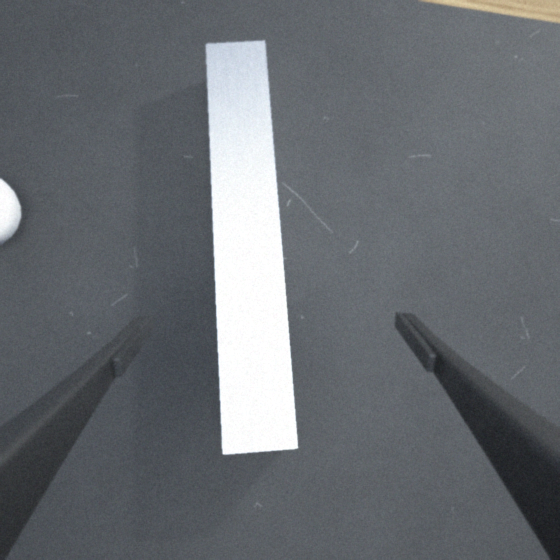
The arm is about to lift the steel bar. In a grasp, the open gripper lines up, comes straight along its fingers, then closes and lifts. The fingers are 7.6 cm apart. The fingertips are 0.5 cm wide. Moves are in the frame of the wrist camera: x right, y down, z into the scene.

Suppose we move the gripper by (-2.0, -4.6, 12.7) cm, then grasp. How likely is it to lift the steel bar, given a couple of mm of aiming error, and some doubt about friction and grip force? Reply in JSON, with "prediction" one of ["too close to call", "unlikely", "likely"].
{"prediction": "too close to call"}

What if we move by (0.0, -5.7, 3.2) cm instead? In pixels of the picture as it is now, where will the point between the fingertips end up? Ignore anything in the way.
(276, 170)

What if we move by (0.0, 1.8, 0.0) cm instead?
(275, 378)

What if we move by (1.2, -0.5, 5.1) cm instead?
(302, 297)

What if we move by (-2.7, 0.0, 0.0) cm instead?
(188, 320)
